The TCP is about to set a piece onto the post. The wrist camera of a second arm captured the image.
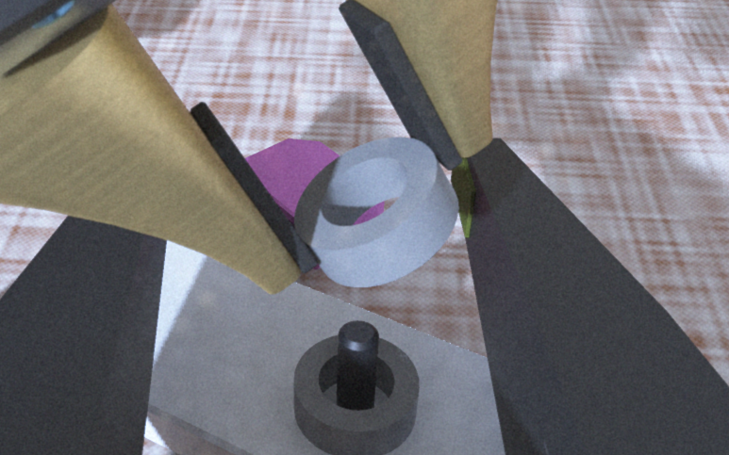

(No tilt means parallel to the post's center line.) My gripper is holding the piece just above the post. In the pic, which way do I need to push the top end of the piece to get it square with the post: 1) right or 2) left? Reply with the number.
1

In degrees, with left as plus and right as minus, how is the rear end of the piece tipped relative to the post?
+28°

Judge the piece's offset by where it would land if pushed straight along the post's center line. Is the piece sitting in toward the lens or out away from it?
in

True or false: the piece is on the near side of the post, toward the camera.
True

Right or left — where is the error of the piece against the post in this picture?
Right

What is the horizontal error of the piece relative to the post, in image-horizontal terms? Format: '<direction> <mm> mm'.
right 3.3 mm

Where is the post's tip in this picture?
[358, 331]

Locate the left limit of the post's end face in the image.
[343, 330]

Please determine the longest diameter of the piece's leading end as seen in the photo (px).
153

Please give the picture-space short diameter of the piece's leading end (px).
94

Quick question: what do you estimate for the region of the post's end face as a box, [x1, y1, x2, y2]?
[343, 320, 373, 342]

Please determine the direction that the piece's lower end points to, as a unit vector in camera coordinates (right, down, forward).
[0.47, 0.71, 0.52]

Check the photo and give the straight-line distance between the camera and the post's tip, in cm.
15.2 cm

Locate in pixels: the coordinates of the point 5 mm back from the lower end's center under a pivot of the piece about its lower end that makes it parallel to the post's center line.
[389, 201]

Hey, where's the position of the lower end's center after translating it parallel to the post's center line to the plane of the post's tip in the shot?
[378, 360]

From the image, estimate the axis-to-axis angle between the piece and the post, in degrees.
28
